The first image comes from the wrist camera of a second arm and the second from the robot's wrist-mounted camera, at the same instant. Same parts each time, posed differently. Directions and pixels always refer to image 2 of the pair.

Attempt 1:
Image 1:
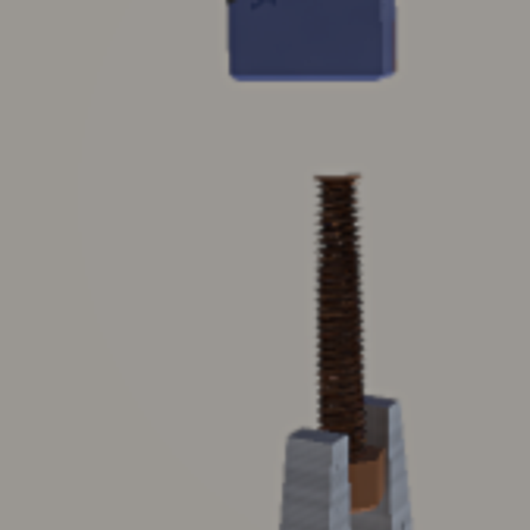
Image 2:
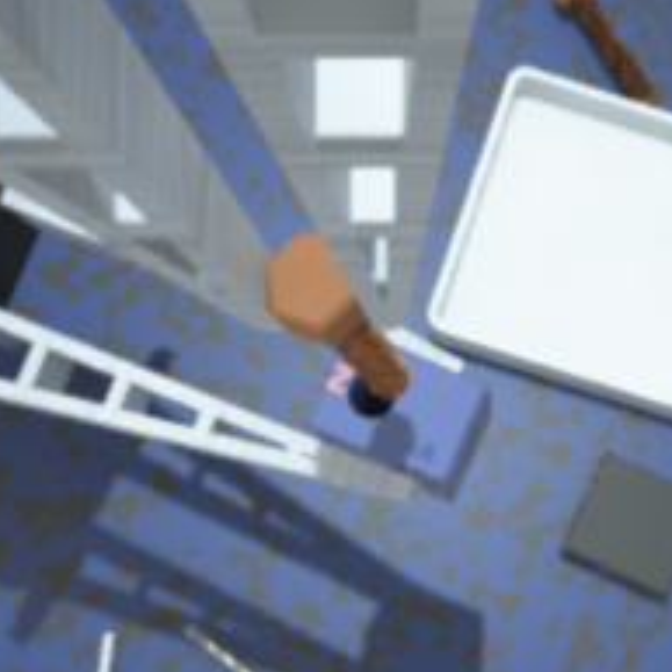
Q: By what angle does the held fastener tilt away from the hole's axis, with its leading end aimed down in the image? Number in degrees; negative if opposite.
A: 4
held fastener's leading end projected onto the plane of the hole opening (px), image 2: [398, 392]
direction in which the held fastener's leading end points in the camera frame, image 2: [0.11, 0.09, 0.99]

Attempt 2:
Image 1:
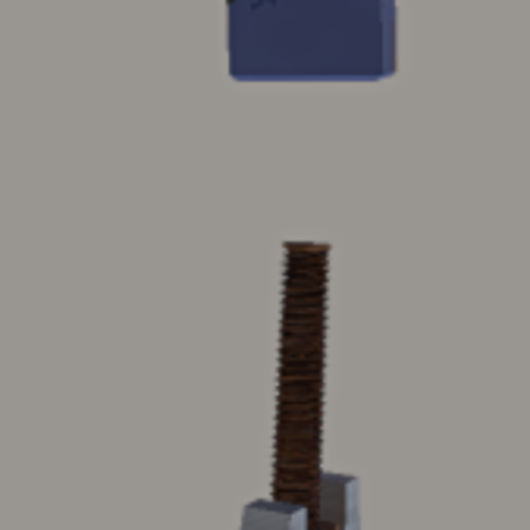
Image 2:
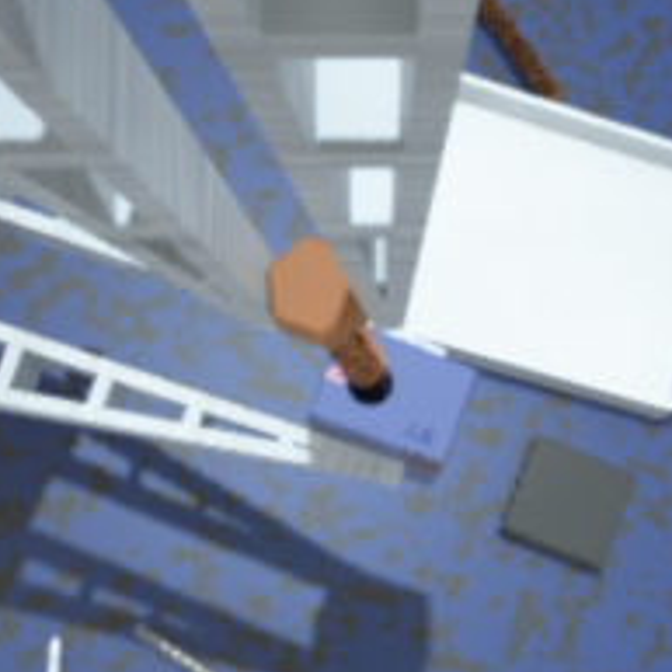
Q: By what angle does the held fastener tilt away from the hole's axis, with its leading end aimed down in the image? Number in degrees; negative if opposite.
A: 0
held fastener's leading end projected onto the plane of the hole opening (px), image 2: [362, 388]
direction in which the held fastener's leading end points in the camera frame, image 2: [0.01, 0.02, 1.00]
